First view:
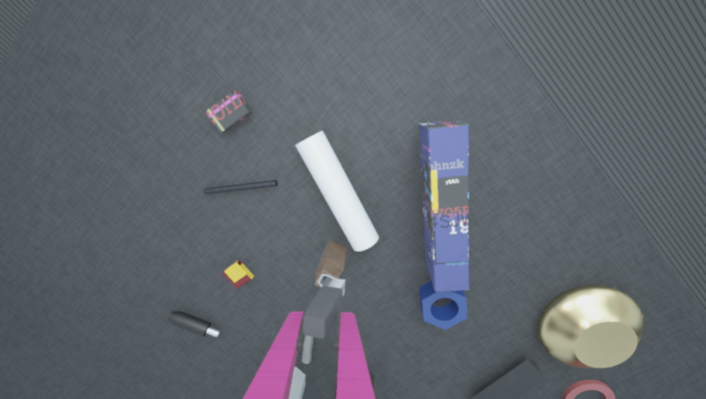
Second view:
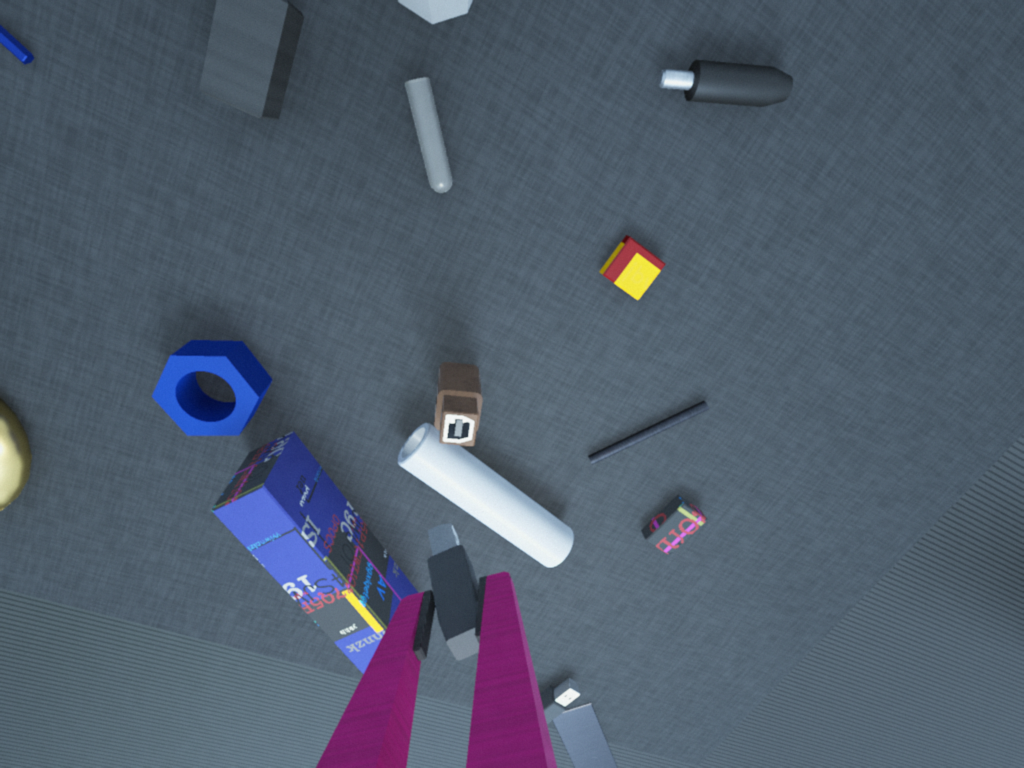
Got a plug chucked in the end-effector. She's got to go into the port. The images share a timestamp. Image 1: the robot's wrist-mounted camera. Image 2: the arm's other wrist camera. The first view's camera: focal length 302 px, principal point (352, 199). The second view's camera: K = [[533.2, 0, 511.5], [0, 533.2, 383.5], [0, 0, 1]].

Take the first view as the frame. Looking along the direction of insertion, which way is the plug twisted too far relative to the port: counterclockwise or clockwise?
counterclockwise
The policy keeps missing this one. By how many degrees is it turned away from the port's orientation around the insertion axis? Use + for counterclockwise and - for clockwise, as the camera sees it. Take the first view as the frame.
26.2°
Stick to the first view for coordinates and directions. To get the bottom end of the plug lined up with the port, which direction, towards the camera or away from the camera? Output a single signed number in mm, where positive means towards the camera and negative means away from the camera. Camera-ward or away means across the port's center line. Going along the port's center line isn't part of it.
-20
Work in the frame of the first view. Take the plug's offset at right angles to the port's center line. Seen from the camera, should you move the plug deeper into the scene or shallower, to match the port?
Deeper
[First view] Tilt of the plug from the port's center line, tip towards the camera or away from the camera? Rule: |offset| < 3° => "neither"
away
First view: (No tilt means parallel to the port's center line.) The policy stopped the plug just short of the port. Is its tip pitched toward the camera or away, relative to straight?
Its tip is pitched away from the camera.
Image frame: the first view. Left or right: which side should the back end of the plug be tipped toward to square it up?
Right
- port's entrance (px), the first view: (326, 281)
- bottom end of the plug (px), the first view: (338, 285)
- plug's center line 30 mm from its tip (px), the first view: (320, 315)
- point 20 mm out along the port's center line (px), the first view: (320, 300)
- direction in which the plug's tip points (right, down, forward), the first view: [0.22, -0.18, 0.96]
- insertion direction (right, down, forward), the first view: [0.08, -0.31, 0.95]
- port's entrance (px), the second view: (458, 429)
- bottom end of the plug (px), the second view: (443, 533)
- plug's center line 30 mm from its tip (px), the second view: (462, 612)
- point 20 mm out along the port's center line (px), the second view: (459, 460)
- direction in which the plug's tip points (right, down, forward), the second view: [-0.27, -0.46, 0.85]
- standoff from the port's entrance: 30 mm
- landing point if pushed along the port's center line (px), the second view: (444, 479)
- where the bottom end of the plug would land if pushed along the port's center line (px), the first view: (344, 259)
